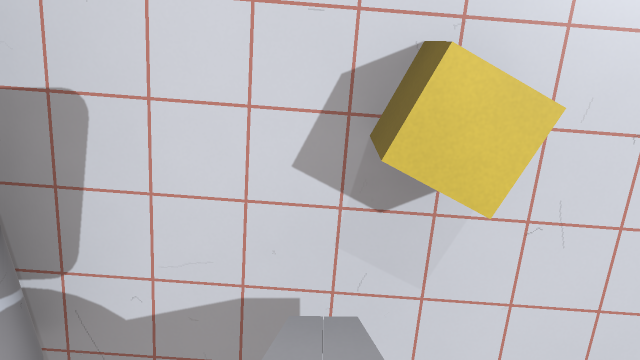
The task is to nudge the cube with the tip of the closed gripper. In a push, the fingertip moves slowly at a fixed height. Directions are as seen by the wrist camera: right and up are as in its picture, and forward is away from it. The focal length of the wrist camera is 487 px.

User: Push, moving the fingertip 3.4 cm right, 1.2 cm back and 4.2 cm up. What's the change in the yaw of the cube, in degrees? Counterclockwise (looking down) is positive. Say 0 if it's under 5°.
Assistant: 29
